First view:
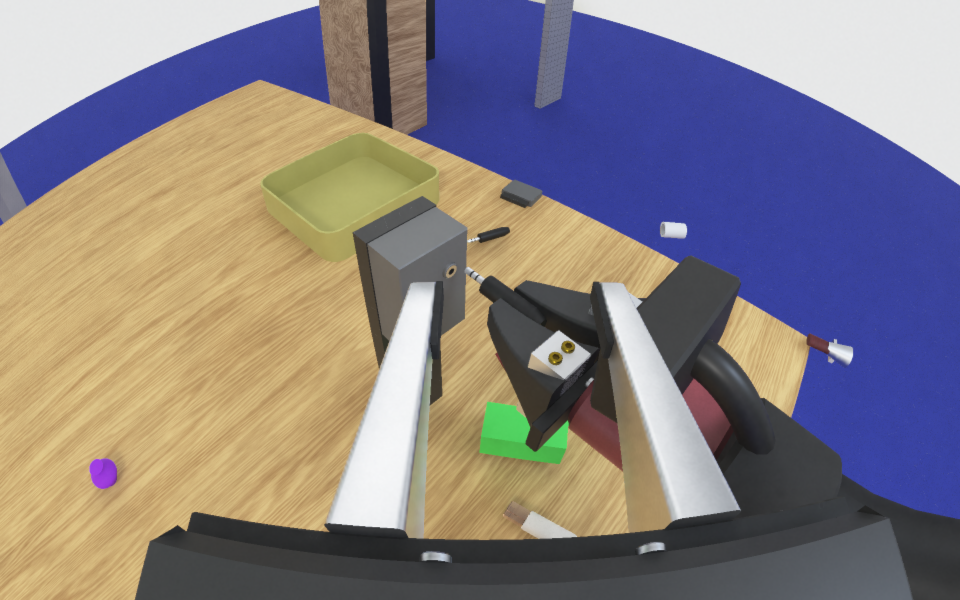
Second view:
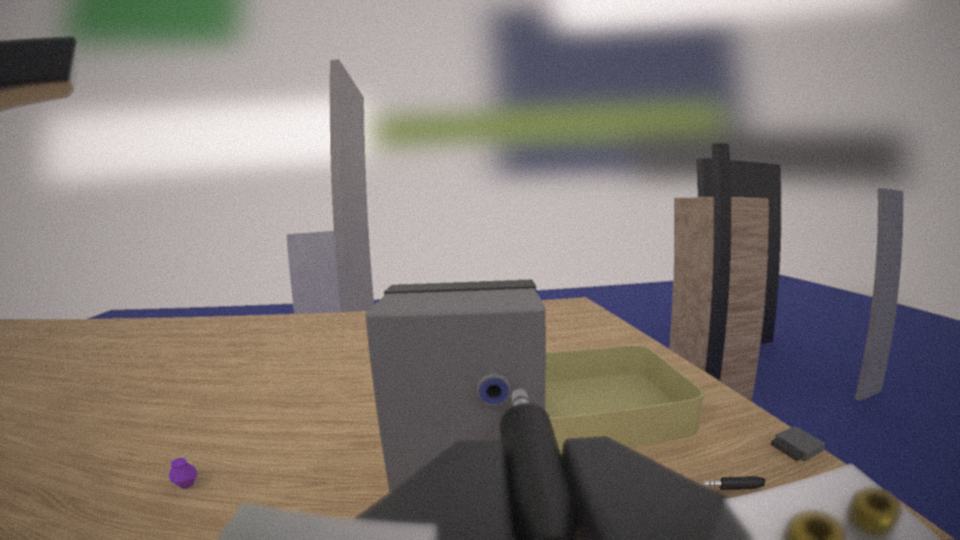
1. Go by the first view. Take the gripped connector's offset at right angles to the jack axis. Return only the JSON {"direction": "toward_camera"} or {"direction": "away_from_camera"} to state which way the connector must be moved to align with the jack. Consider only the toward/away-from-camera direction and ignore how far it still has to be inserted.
{"direction": "toward_camera"}

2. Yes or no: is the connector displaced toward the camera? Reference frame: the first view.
No

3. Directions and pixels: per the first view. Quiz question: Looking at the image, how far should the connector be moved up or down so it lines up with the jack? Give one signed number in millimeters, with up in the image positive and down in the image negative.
-5.1 mm

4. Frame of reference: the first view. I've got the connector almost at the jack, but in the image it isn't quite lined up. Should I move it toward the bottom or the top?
bottom
